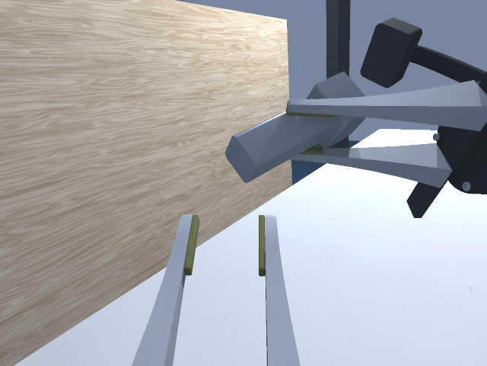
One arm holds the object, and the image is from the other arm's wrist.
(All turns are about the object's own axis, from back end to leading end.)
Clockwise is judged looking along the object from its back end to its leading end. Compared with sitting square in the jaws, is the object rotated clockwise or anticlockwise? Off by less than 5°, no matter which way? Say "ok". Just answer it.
Anticlockwise
